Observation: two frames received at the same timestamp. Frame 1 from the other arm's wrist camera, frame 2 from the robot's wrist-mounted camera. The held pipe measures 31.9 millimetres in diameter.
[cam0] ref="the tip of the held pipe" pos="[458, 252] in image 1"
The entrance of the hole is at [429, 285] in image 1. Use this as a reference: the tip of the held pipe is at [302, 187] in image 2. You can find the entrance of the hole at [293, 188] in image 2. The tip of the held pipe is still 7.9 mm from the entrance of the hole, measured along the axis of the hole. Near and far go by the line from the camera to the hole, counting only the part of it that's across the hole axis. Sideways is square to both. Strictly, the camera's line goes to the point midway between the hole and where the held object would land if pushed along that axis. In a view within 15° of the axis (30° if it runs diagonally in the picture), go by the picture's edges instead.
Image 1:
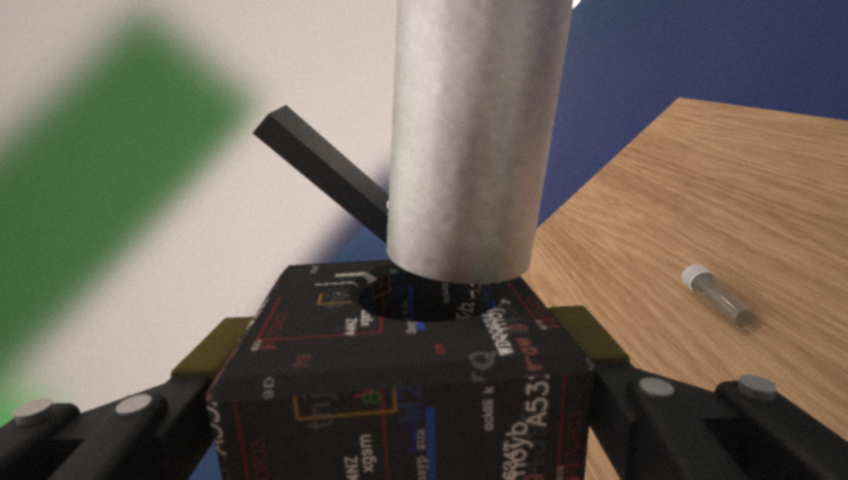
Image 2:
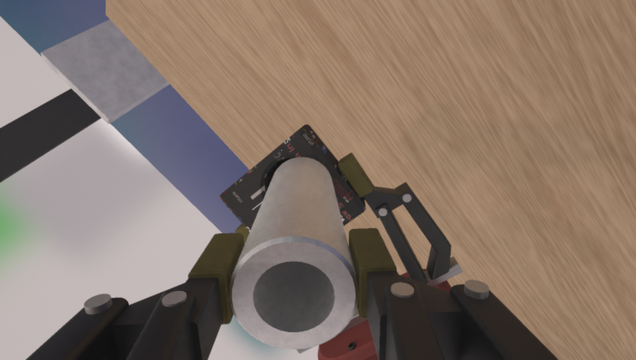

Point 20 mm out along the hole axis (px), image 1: [427, 199]
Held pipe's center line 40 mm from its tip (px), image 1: [477, 60]
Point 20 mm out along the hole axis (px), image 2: [286, 200]
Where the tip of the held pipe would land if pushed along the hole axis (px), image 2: [304, 183]
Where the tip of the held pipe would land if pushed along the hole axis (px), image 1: [458, 285]
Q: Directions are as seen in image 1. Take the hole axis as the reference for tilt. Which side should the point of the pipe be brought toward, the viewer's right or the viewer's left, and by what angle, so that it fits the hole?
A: The viewer's right, 5.9°
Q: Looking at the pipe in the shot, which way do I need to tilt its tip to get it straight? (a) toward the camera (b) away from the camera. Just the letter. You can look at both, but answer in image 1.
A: a
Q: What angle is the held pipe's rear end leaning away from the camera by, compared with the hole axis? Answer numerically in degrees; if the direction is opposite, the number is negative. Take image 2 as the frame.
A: -3.3
